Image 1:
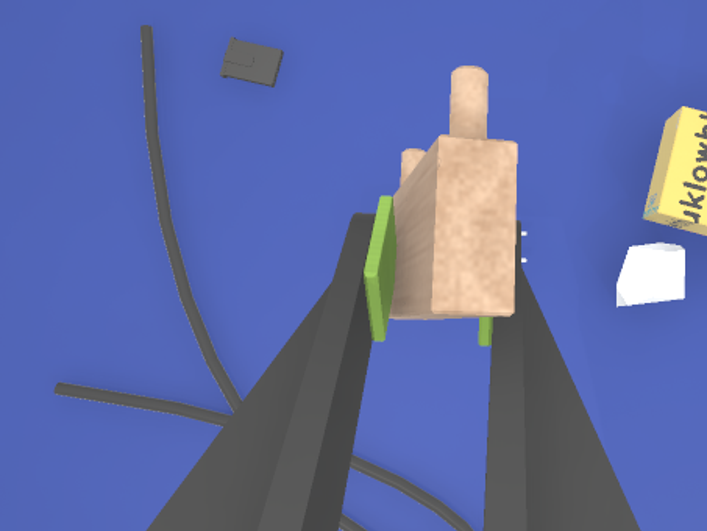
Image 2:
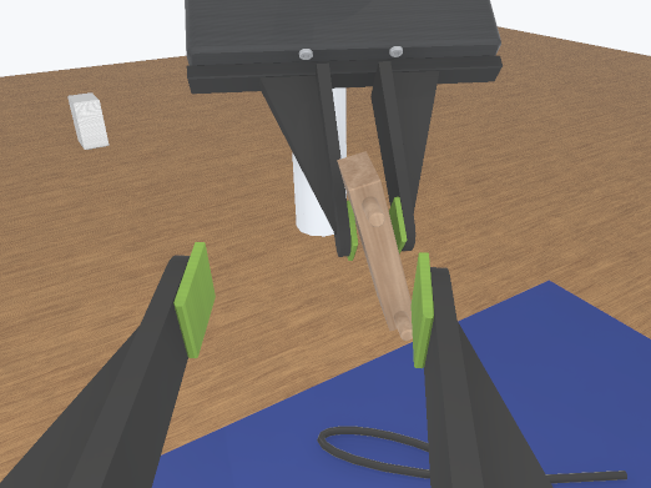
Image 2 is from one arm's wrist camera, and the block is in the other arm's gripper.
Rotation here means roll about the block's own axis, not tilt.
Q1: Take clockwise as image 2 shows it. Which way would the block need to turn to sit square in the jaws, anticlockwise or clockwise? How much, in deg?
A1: 15° clockwise
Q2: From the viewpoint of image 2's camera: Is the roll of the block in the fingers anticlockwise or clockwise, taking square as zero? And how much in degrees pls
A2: 15° anticlockwise
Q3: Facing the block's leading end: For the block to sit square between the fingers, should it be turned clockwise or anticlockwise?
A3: clockwise
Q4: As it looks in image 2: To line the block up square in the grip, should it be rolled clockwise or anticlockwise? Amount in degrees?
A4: 15° clockwise
